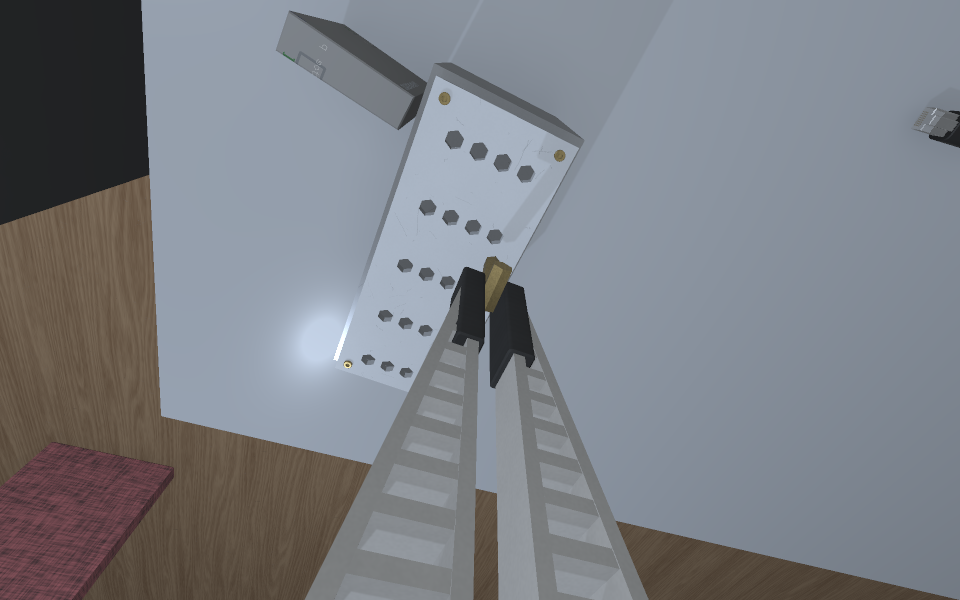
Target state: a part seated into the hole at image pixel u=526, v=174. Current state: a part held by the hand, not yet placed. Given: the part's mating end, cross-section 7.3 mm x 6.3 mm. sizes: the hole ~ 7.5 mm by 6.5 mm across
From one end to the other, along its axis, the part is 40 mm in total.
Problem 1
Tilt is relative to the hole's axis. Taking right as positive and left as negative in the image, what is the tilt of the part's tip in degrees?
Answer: 2°
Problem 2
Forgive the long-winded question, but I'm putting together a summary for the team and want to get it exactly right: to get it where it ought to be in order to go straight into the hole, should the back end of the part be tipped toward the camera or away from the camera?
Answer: Away
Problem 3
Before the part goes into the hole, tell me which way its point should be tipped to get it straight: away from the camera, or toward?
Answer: Toward
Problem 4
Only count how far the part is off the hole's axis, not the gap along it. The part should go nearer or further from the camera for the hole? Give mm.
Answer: Nearer, 32 mm.
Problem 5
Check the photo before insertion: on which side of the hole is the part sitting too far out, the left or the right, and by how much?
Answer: The left, 18 mm
